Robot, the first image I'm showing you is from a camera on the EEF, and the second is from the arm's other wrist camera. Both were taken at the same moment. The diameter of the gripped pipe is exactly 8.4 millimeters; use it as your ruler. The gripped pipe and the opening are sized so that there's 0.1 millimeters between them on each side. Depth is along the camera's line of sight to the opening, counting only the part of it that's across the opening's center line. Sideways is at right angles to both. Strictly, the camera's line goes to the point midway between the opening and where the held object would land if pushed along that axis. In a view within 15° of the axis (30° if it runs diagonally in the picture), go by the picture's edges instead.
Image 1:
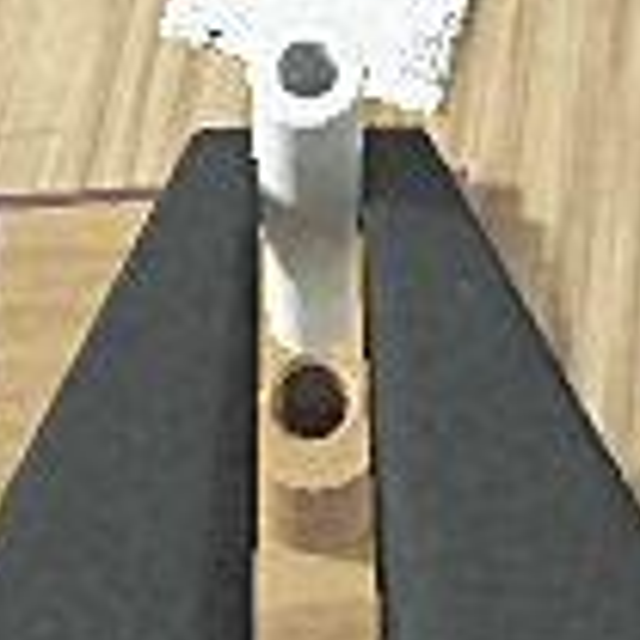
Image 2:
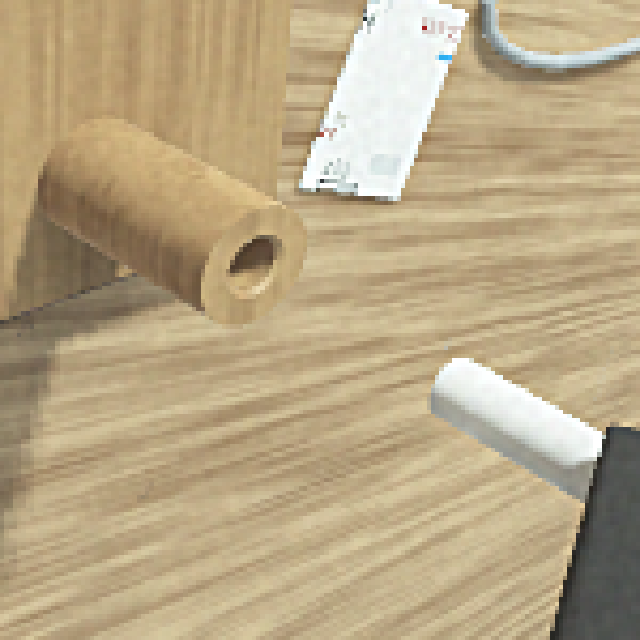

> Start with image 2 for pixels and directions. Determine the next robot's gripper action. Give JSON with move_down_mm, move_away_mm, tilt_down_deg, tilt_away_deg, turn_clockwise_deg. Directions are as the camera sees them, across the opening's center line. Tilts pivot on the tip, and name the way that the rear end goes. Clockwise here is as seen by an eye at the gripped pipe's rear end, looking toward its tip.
{"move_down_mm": -1.0, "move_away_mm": 1.3, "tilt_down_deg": 0, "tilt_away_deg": 0, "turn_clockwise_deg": 0}
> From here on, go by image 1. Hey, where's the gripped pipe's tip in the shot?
[311, 312]
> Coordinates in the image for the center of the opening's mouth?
[313, 398]
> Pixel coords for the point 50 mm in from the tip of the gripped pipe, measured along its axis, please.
[308, 119]
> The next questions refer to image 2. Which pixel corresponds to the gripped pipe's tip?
[450, 386]
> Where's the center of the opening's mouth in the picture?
[256, 266]
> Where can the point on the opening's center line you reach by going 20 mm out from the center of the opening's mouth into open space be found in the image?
[350, 319]
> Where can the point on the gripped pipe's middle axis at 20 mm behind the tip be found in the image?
[568, 454]
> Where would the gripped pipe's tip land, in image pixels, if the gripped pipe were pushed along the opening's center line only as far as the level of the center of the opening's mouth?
[247, 269]
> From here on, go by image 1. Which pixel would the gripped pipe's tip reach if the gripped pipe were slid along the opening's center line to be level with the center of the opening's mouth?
[313, 414]
